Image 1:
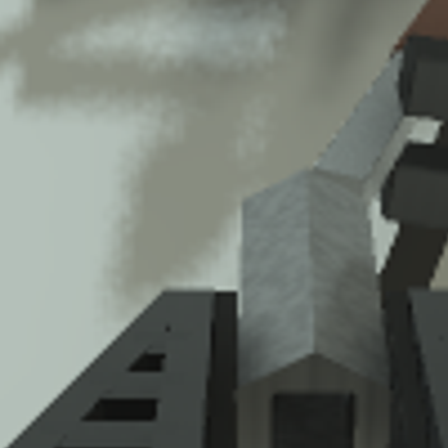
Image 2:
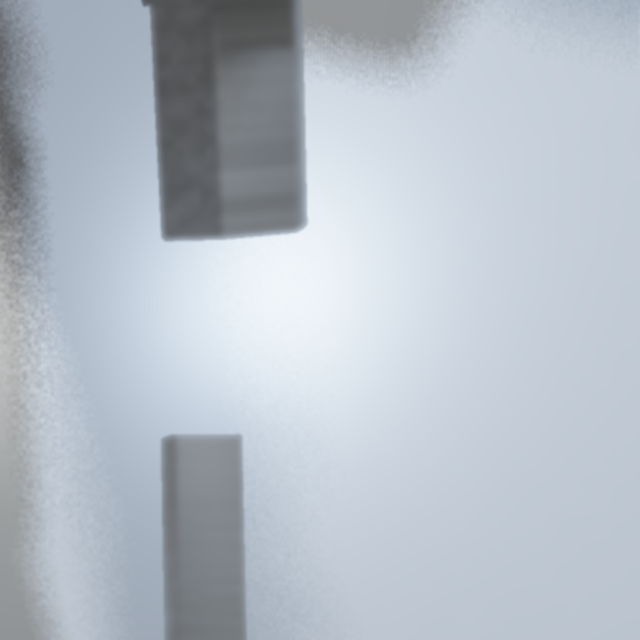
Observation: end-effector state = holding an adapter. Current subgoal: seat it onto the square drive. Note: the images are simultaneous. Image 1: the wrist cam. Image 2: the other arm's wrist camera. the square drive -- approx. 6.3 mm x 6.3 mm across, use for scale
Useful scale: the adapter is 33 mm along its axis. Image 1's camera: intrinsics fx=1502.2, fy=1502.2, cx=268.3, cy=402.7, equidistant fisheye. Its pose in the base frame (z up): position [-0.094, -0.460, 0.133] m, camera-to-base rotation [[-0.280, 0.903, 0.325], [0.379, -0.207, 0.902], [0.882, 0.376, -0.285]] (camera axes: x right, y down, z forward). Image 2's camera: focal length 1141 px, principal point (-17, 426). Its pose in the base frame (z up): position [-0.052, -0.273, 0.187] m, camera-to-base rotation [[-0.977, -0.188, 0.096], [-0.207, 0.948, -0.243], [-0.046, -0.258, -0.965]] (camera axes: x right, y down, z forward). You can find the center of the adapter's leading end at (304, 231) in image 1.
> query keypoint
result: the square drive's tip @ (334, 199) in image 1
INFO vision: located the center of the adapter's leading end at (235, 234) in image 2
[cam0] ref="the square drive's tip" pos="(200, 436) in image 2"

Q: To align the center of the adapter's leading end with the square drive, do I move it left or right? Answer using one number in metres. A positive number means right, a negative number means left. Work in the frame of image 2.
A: -0.0036

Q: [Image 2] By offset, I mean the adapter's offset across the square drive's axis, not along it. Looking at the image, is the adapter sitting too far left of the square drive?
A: No

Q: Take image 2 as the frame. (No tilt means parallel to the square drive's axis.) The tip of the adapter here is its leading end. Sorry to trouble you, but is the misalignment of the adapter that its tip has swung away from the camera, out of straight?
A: Yes

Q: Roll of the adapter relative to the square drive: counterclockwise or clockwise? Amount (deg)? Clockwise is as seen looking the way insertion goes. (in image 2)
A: Counterclockwise, 8°

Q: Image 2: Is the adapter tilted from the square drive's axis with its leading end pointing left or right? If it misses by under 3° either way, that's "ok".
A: ok
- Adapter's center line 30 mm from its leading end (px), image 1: (312, 402)
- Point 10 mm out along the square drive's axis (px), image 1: (314, 231)
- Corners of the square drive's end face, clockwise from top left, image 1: (311, 166), (366, 179), (357, 231), (302, 218)
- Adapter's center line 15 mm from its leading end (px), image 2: (229, 67)
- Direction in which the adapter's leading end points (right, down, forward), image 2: [0.08, 0.98, 0.20]
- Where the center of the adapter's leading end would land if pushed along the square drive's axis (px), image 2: (239, 436)
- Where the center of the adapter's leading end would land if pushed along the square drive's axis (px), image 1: (343, 171)

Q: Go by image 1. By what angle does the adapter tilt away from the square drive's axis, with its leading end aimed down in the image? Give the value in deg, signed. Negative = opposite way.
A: -7

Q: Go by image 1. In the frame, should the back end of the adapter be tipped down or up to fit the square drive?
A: up

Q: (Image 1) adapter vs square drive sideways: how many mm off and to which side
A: 1.0 mm, right

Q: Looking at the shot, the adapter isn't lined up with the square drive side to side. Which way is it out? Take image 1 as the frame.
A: Right
